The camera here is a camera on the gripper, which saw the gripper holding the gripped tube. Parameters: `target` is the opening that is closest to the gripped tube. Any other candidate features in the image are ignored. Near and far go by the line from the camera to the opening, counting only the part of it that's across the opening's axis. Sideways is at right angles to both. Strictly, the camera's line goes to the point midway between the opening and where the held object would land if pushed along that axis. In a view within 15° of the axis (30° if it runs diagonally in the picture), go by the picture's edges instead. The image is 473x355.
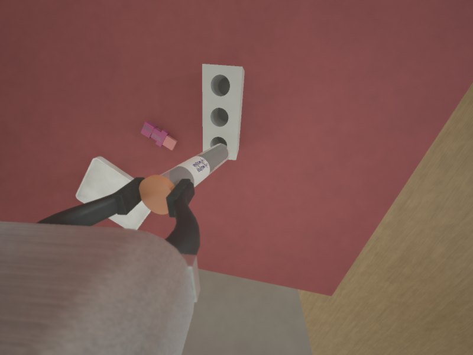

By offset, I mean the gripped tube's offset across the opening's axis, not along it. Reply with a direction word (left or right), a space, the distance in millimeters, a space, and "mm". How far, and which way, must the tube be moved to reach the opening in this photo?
left 8 mm
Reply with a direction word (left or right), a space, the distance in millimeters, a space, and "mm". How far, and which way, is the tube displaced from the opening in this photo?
right 8 mm
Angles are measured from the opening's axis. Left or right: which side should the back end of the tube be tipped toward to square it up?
Right
